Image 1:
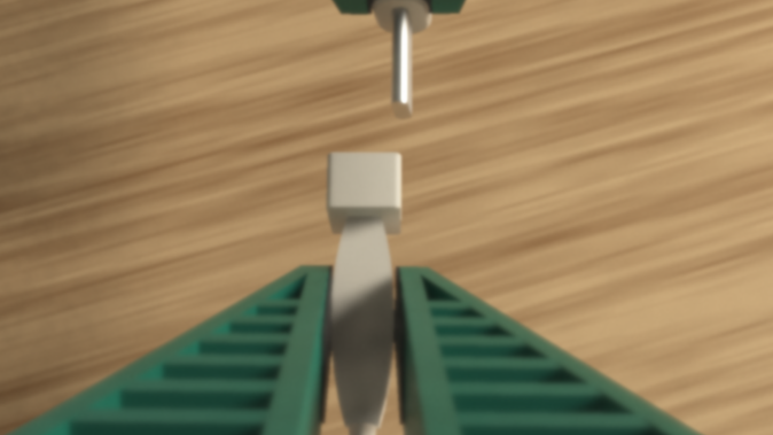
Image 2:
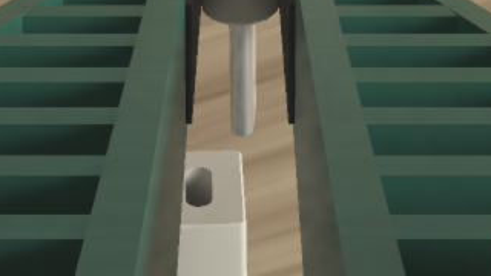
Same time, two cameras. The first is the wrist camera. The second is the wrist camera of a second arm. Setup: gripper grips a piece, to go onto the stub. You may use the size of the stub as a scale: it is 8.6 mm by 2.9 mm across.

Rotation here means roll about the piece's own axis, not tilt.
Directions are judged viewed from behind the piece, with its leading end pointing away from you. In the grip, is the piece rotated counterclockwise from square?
Yes
